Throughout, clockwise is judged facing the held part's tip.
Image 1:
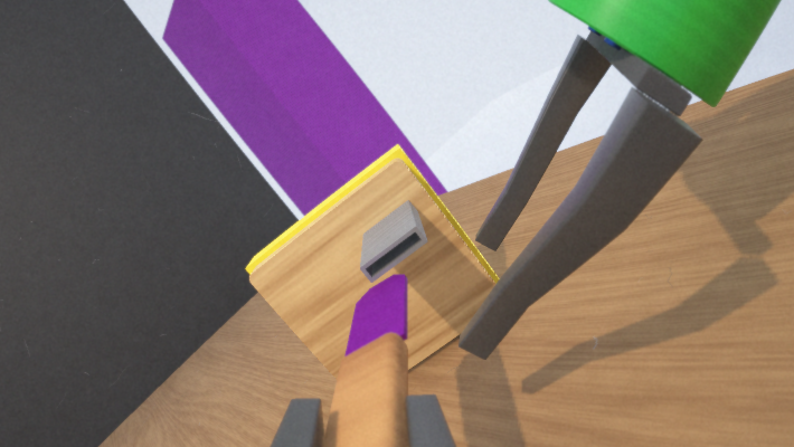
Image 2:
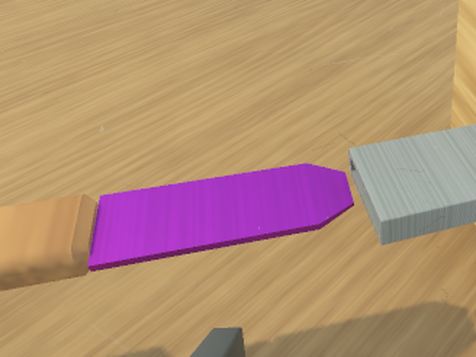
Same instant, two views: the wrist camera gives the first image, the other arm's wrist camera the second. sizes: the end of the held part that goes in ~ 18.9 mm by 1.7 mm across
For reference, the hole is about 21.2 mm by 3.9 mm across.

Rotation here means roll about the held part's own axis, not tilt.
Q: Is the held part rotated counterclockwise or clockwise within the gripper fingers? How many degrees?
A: clockwise, 31.2 degrees
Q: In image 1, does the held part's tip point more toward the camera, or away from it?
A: away
